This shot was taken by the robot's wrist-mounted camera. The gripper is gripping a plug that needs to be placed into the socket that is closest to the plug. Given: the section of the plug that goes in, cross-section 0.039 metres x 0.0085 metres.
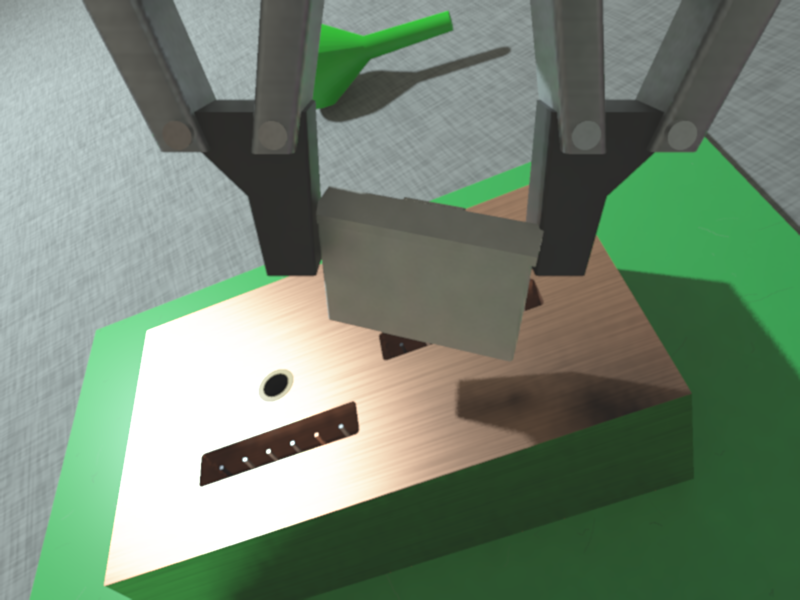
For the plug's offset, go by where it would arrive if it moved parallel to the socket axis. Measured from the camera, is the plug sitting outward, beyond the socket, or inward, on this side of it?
Inward
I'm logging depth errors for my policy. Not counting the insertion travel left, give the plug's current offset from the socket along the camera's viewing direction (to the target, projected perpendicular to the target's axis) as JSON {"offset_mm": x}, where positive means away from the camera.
{"offset_mm": -11}
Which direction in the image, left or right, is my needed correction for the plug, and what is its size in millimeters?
Right, 8 mm
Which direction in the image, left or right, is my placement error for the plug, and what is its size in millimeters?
Left, 8 mm
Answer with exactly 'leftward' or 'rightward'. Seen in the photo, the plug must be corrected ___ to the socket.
rightward
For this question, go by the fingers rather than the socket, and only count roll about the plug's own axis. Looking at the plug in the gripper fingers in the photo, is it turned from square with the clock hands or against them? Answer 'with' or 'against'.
with
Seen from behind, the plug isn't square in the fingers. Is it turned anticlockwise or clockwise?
clockwise
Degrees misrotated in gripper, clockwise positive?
+17°
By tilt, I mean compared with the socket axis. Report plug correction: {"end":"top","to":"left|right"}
{"end":"top","to":"left"}
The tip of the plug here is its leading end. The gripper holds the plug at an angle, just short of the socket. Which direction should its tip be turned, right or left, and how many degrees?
Right, 19 degrees
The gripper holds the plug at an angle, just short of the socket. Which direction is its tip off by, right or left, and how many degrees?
Left, 19 degrees
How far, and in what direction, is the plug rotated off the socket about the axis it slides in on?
26 degrees clockwise
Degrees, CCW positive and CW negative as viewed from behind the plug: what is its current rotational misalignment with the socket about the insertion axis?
-26°
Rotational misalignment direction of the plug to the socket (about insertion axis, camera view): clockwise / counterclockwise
clockwise
